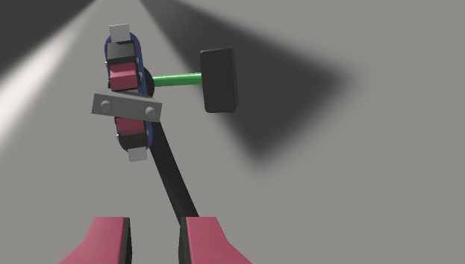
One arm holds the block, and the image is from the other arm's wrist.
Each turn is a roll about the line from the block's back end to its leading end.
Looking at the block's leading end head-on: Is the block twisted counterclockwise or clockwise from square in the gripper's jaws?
Clockwise
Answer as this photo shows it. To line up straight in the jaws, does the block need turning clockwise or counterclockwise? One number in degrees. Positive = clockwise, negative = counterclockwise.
-17
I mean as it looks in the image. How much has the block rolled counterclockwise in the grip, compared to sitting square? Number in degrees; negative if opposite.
-17
